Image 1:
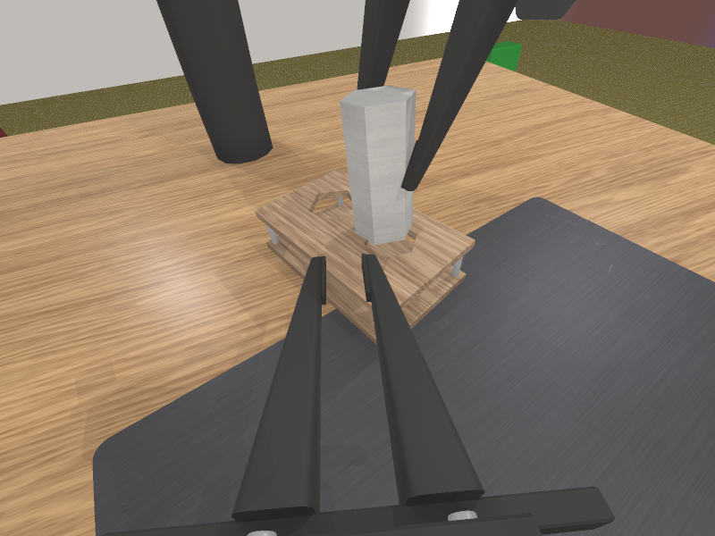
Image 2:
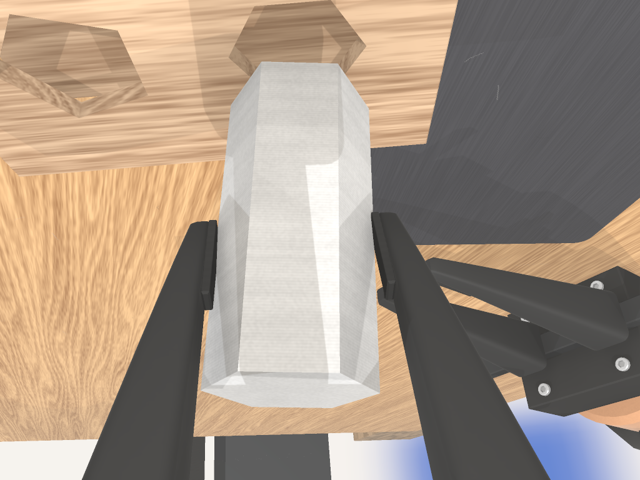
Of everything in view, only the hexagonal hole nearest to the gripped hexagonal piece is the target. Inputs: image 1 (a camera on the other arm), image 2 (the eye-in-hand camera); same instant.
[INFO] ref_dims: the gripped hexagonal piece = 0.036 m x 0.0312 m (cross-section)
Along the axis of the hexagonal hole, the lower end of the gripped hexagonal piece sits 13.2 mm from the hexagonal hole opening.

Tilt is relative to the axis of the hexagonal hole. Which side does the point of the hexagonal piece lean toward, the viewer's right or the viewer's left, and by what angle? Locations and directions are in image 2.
The viewer's right, 4.6°
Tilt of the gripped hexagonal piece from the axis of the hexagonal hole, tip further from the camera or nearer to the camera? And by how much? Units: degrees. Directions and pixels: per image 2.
Further, 1.7 degrees
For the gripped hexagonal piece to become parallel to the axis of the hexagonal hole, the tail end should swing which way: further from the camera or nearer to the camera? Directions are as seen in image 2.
Further
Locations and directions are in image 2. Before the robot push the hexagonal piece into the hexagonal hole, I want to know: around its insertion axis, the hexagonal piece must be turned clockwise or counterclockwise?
Counterclockwise
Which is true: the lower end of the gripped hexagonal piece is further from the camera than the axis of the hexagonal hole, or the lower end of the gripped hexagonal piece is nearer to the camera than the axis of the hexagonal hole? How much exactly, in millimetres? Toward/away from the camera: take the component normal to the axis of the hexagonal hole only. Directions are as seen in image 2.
Further, 5.9 mm
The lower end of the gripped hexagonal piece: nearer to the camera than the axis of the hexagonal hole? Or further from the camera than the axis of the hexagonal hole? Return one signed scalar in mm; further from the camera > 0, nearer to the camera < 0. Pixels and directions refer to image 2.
5.9
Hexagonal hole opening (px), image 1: [390, 239]
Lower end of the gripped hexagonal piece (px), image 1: [383, 227]
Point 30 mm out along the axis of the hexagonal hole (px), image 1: [391, 200]
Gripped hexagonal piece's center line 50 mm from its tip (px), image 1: [380, 146]
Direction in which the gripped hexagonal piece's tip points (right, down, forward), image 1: [0.09, 0.74, 0.67]
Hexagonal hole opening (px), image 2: [297, 51]
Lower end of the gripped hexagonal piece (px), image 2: [300, 106]
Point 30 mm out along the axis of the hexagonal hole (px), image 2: [304, 146]
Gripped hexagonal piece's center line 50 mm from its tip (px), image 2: [294, 283]
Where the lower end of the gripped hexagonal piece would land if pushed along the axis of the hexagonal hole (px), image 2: [297, 68]
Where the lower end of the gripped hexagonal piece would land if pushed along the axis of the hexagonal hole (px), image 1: [383, 243]
